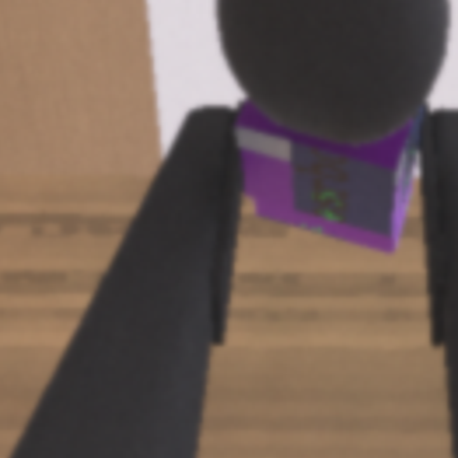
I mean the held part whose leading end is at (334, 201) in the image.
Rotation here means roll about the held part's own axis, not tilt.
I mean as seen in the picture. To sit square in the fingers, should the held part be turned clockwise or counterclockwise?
counterclockwise
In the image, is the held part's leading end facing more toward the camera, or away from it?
away
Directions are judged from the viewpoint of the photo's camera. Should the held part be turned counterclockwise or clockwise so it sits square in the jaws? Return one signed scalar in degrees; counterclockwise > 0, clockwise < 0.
15.9
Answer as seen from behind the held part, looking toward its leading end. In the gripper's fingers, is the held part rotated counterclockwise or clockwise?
clockwise
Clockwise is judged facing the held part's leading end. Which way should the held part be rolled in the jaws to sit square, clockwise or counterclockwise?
clockwise
